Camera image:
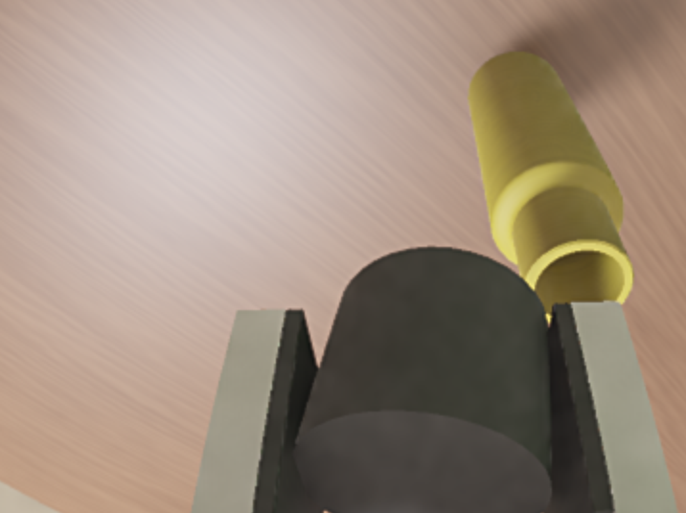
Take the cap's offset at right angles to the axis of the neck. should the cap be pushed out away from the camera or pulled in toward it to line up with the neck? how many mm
pushed out away from the camera, 24 mm

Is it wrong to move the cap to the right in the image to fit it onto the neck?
No

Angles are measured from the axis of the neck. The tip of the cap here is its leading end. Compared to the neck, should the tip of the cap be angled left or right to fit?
Left.
